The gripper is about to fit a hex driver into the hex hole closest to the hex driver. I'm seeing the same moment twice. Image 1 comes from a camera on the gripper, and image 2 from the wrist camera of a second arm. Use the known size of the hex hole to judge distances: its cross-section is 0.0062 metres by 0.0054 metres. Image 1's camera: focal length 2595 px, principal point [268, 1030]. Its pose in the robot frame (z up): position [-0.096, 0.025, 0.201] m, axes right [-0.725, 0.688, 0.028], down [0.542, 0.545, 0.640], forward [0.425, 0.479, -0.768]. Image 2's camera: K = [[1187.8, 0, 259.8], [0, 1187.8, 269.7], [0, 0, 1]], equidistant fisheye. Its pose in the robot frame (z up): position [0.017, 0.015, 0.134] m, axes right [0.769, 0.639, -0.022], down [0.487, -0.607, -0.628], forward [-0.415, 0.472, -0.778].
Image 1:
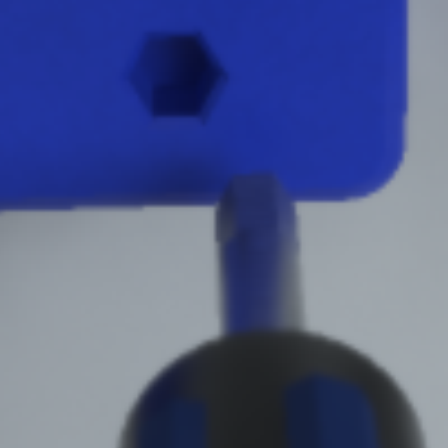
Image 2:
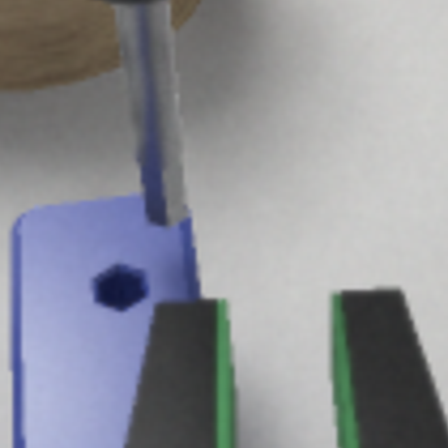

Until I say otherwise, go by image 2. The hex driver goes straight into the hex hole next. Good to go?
Not yet. Move the hex driver 6.6 mm left and 4.9 mm closer to the camera. Then slide it straight in.
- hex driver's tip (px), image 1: [255, 205]
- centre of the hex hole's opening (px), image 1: [173, 80]
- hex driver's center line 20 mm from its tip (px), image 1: [263, 335]
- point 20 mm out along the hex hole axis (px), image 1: [173, 197]
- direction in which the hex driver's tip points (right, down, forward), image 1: [-0.03, -0.64, 0.77]
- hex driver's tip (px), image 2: [166, 213]
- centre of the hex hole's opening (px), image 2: [120, 287]
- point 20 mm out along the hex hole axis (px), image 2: [99, 168]
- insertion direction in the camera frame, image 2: [0.02, 0.63, 0.78]
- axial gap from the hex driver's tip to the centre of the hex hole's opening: 6.0 mm
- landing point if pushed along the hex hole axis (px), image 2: [170, 246]
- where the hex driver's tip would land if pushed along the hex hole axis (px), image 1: [253, 170]
